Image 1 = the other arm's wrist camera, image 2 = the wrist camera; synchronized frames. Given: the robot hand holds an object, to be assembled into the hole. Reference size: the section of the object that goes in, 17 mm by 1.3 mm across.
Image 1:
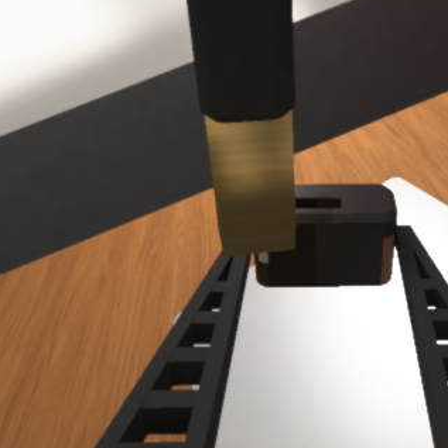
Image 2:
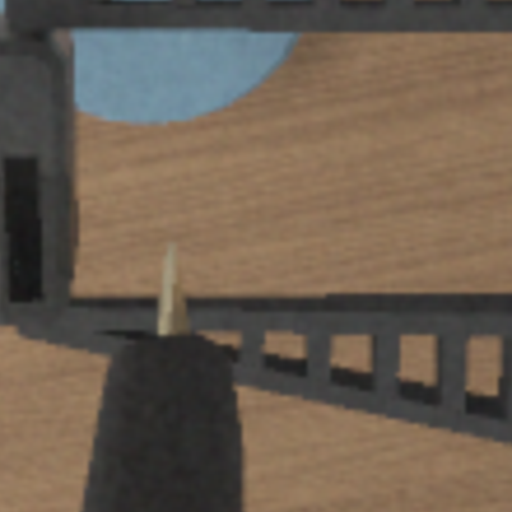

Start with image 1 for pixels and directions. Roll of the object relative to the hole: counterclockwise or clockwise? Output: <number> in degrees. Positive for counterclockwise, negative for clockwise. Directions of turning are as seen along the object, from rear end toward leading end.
+8.5

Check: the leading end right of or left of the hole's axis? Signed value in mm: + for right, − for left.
-11.4

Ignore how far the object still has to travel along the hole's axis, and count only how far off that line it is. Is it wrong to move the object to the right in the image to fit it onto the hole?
No

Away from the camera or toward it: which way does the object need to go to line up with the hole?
away

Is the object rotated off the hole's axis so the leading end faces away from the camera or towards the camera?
Towards
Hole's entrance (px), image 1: (303, 203)
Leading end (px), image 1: (259, 252)
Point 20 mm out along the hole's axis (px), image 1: (302, 139)
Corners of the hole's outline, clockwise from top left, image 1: (266, 198), (341, 197), (341, 208), (264, 208)
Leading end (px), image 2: (181, 298)
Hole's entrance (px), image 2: (23, 230)
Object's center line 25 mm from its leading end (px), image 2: (177, 368)
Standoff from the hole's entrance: 2.2 mm
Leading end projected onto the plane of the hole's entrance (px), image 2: (181, 293)
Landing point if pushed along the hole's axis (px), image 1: (260, 259)

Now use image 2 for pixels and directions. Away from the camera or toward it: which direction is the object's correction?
Toward the camera.

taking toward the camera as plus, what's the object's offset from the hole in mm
-6.9 mm
